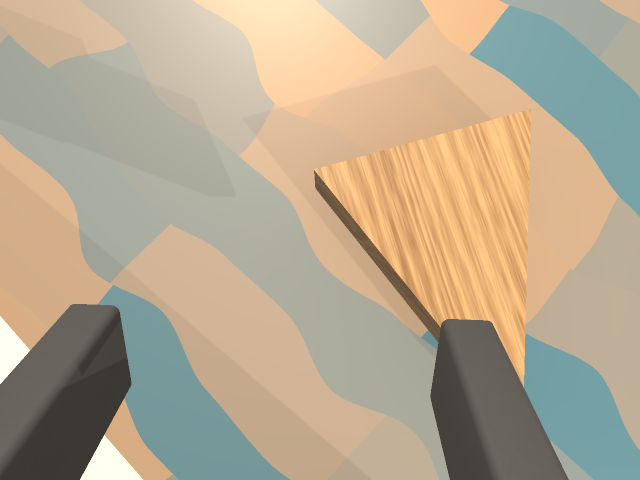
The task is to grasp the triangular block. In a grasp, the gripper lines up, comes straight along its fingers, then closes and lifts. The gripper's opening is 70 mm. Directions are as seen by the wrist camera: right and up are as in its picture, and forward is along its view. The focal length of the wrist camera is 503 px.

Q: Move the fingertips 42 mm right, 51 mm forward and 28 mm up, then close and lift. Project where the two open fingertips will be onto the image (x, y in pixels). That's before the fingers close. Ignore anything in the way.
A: (312, 227) and (525, 235)

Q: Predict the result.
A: It's held firmly, and lifts cleanly.
